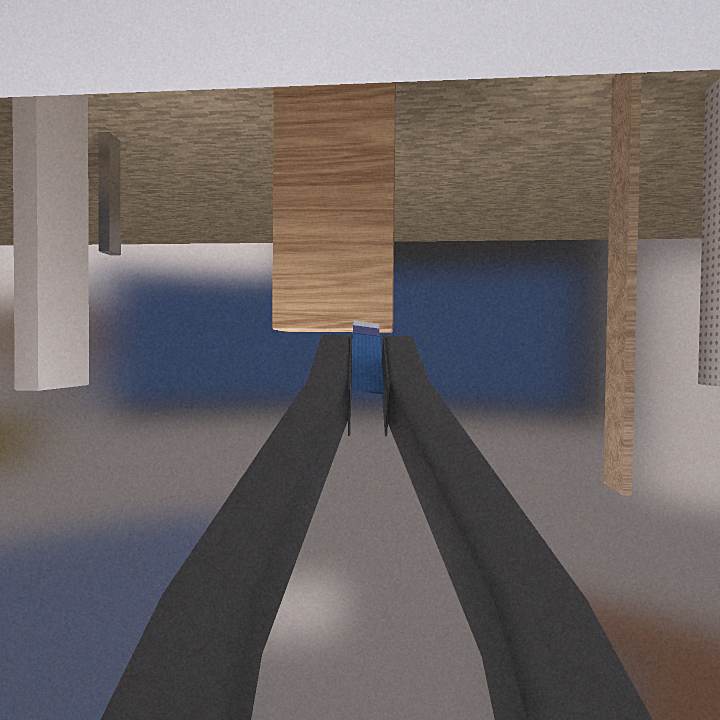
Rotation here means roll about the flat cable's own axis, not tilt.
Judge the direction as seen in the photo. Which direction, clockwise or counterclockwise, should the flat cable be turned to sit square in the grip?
Counterclockwise
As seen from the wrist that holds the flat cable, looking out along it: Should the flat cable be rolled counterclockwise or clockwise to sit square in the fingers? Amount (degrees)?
Counterclockwise, 7 degrees
